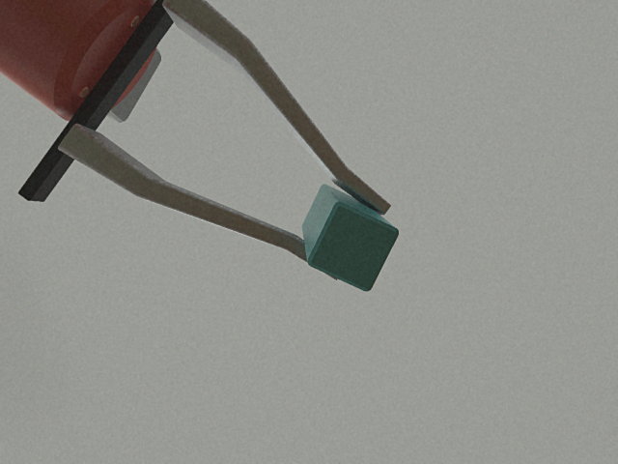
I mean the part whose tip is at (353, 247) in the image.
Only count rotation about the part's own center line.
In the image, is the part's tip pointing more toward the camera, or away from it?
toward
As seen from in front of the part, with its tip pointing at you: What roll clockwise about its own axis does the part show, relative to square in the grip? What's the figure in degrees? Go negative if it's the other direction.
-11
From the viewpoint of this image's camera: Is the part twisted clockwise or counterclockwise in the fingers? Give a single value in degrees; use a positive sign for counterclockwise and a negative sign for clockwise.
+11
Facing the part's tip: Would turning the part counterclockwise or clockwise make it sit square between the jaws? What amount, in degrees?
11° clockwise
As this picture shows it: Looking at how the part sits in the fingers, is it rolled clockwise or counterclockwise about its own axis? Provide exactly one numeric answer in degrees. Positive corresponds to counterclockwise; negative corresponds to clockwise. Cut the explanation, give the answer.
+11
